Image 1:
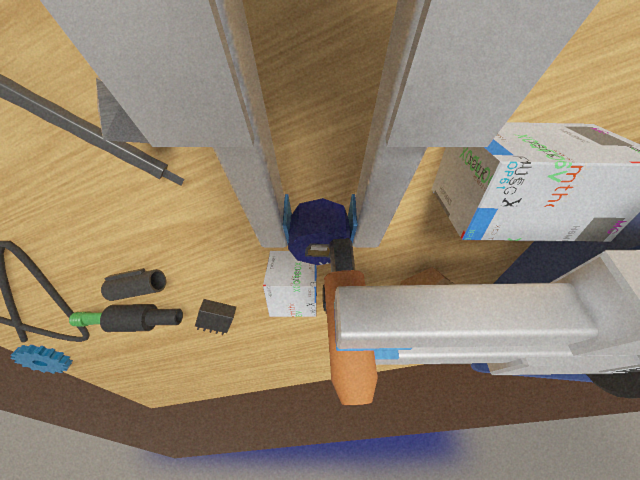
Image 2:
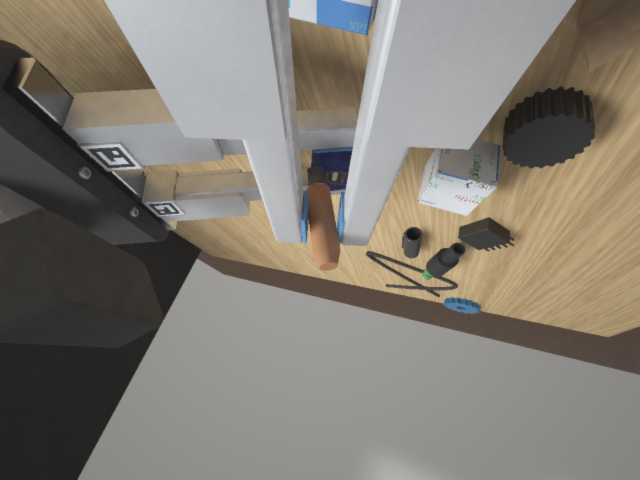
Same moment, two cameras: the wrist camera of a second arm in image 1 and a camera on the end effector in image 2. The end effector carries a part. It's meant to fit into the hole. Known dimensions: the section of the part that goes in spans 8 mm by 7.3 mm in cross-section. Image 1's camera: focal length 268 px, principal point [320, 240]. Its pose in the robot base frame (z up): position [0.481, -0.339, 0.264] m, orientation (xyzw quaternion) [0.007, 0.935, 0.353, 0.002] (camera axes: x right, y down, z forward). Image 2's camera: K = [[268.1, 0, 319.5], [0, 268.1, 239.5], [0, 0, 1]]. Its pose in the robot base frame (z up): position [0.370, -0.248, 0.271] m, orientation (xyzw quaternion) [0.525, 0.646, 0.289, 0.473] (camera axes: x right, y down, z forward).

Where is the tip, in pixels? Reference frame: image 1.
[340, 242]

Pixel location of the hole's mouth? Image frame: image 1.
[318, 250]

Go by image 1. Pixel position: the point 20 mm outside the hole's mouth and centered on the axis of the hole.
[319, 299]

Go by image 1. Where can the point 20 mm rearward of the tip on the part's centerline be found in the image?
[346, 298]

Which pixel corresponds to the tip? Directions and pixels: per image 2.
[314, 171]

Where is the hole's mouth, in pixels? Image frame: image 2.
[335, 177]

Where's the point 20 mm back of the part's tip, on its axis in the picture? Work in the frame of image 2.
[319, 206]

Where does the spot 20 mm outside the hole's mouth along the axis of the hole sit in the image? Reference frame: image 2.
[334, 211]

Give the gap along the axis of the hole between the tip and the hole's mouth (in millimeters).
2.9

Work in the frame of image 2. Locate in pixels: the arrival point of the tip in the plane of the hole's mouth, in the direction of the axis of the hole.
[315, 166]

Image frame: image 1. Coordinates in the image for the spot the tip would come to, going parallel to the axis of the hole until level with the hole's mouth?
[340, 235]

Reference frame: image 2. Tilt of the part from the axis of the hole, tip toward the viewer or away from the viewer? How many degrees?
3° away

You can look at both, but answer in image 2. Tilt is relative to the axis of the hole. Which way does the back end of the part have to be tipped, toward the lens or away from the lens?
Away from the lens

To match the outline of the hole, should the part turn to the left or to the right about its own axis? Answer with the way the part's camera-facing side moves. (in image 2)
right

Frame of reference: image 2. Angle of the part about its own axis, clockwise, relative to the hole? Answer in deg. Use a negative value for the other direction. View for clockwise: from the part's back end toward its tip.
-7

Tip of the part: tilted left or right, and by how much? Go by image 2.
Left by 9°

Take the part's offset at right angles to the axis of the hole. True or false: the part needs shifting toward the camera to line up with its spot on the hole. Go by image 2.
False

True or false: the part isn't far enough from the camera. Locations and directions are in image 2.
True

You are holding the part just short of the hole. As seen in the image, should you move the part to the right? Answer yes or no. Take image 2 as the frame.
Yes

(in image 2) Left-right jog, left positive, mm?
-10.1 mm

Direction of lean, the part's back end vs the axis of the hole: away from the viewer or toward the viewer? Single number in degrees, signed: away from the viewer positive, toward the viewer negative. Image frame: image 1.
10
